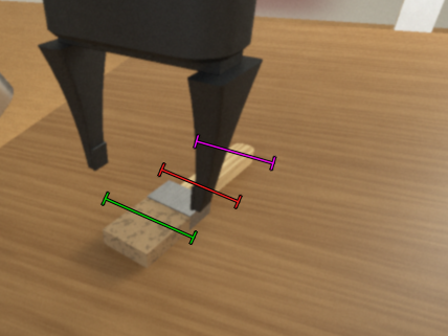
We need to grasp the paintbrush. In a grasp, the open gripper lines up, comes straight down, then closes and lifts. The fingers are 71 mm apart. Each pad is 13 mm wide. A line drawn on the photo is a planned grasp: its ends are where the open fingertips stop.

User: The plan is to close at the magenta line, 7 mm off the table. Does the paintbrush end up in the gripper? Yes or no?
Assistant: Yes
